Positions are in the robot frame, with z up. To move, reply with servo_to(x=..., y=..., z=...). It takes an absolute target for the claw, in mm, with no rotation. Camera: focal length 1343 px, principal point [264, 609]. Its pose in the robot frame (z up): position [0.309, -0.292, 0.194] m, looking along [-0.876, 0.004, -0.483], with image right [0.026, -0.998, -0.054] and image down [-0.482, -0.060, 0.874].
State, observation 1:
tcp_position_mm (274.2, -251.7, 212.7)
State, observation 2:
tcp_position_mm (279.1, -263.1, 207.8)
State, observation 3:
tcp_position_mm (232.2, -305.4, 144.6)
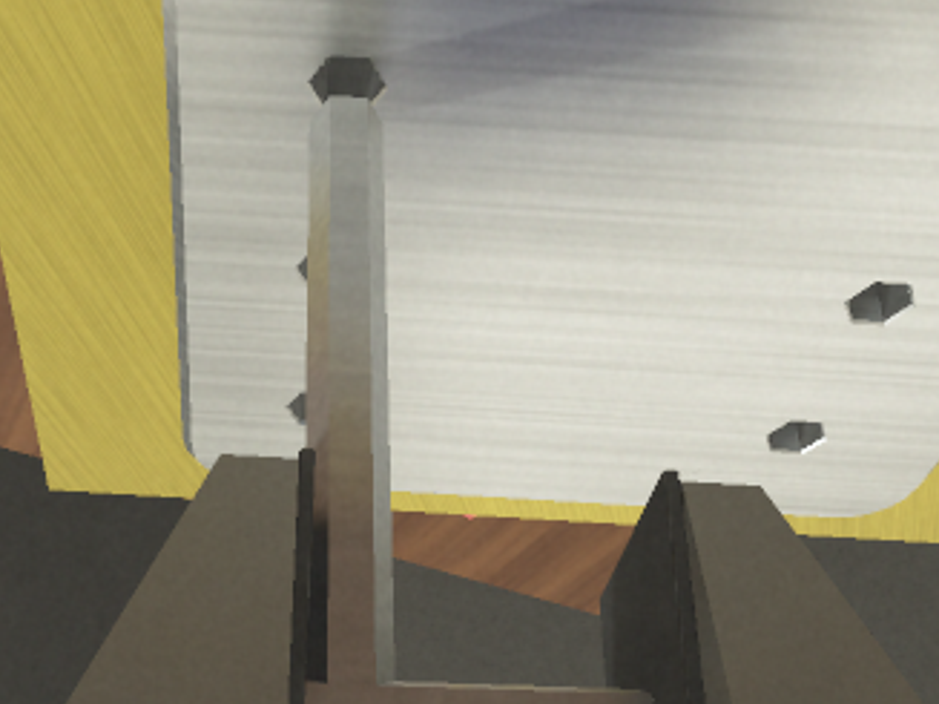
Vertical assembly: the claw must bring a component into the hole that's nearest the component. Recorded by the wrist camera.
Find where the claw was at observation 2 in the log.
(279.1, -263.1, 207.8)
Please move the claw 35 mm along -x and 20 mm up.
servo_to(x=197.2, y=-305.4, z=164.6)
